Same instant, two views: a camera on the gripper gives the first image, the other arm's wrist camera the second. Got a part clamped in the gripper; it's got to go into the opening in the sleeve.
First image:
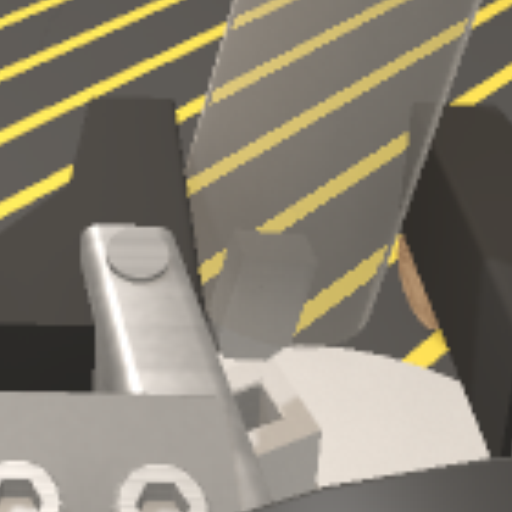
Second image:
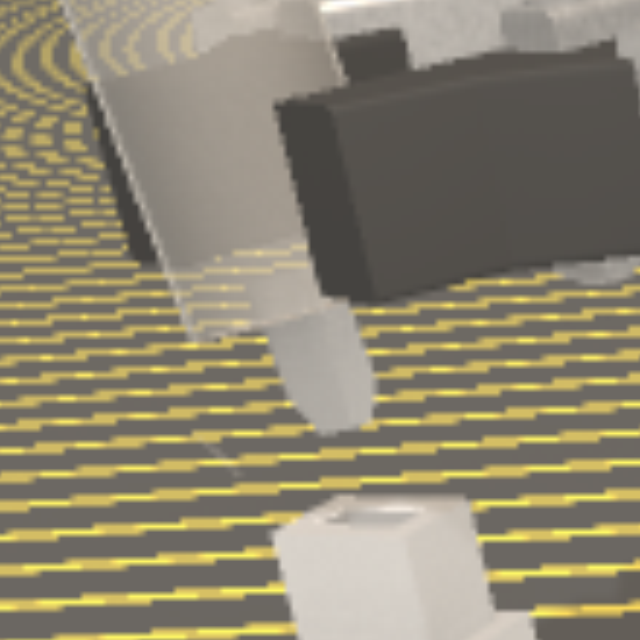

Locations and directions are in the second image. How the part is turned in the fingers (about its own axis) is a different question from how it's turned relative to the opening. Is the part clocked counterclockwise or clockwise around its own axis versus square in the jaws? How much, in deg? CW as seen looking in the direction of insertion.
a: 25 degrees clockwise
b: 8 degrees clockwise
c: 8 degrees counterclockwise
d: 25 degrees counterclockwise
c

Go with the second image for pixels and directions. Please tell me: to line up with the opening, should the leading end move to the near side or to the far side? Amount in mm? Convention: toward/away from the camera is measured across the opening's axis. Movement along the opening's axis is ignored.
0.2 mm to the far side

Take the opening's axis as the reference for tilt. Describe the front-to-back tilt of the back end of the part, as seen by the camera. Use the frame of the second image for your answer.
Leaning away from the camera

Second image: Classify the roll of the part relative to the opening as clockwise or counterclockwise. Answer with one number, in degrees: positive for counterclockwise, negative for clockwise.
-15

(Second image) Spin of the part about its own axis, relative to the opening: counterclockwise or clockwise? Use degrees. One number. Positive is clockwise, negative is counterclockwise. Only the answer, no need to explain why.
15

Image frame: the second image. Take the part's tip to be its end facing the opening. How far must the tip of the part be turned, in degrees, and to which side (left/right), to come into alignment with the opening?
6 degrees, left
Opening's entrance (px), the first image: (238, 411)
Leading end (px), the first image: (241, 350)
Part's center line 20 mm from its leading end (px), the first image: (297, 176)
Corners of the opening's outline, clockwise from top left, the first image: (193, 407), (261, 382), (283, 415), (213, 442)
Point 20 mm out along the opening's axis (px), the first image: (251, 242)
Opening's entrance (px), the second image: (370, 516)
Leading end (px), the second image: (346, 428)
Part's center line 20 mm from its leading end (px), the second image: (251, 168)
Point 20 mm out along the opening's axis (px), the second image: (307, 261)
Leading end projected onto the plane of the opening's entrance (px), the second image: (368, 517)
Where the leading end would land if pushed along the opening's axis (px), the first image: (236, 409)
